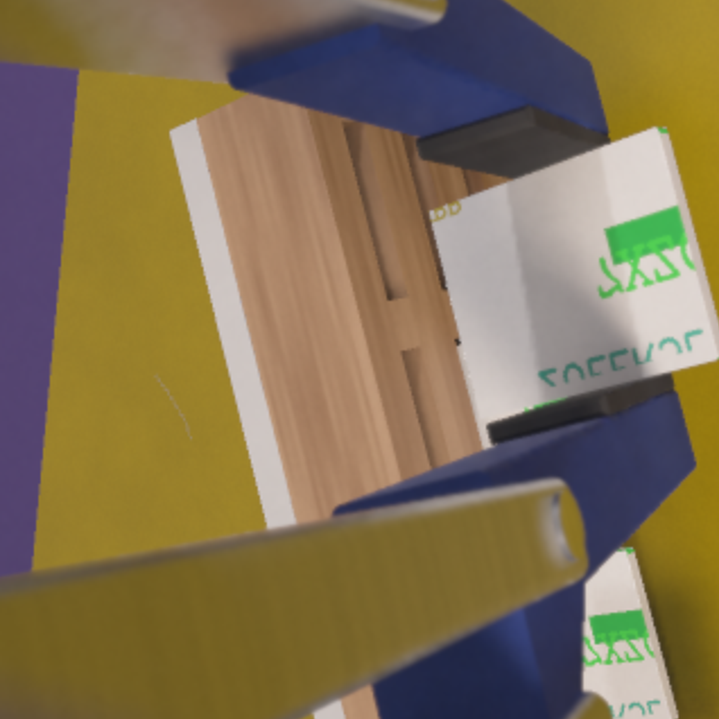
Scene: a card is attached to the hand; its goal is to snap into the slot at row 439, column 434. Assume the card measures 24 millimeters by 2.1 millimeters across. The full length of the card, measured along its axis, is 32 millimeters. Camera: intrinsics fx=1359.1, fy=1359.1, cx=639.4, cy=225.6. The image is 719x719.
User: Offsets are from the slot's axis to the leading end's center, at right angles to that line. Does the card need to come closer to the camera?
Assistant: No.
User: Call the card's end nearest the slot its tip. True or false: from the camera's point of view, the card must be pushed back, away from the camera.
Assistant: True
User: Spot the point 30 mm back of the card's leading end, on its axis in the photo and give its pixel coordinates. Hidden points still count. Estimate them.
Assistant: [676, 246]
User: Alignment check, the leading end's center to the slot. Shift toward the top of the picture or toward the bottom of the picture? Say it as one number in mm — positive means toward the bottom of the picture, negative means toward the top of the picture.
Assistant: 14.3
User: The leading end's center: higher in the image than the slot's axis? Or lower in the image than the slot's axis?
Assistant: Higher
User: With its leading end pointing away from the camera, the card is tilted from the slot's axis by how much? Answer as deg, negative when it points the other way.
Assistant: 0
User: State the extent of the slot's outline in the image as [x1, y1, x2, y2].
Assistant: [400, 346, 467, 535]
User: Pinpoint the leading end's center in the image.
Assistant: [459, 313]
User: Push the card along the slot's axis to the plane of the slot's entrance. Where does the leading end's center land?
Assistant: [277, 370]
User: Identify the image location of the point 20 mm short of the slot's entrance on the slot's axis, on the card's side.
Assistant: [543, 412]
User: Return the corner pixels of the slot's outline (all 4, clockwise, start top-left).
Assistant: [400, 351], [421, 346], [467, 527], [448, 535]
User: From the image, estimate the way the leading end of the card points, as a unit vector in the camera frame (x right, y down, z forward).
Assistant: [-0.80, 0.26, 0.54]
